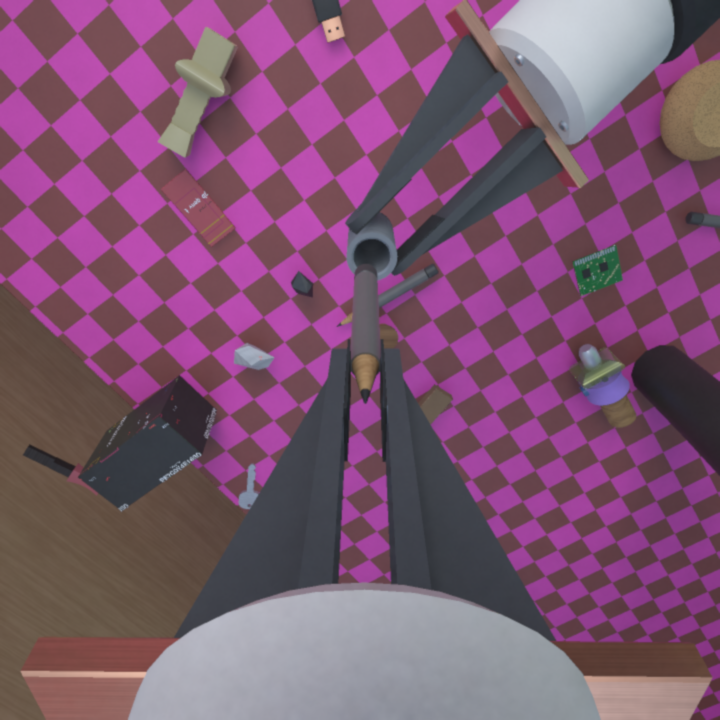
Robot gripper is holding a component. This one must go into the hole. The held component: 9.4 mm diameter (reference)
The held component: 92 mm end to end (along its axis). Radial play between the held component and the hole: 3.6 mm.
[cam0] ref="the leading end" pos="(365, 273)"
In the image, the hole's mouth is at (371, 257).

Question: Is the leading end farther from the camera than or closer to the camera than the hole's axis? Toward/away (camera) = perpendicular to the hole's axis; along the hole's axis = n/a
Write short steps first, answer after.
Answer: Leading end at (365, 273), hole at (371, 257)
Gap along the axis ≈ 24.5 mm
Pushed straight in, it lands at (365, 253)
Its miss has a component of 4.1 px closer to the camera
Scale that way ≈ 2.14 px/mm
Offset = 4.1 / 2.14 = 1.9 mm
Final answer: closer

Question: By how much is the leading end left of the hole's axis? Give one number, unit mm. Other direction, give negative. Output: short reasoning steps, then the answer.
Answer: Leading end at (365, 273), hole at (371, 257)
Gap along the axis ≈ 24.5 mm
Pushed straight in, it lands at (365, 253)
Its miss has a component of 6.1 px left
Scale that way ≈ 2.23 px/mm
Offset = 6.1 / 2.23 = 2.7 mm
Final answer: +2.7

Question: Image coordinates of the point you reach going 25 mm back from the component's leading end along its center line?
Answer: (365, 298)

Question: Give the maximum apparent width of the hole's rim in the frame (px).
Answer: 37

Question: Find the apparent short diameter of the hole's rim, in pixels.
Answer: 35

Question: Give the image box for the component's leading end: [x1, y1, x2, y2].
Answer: [356, 265, 374, 282]

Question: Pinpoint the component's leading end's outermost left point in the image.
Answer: (356, 274)

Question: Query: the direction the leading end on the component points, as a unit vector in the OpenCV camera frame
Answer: [0.01, -0.51, 0.86]

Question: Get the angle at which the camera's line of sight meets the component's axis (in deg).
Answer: 22

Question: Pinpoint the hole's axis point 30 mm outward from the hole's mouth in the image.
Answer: (372, 283)

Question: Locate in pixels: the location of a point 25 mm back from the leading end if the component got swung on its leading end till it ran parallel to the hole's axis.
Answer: (366, 298)
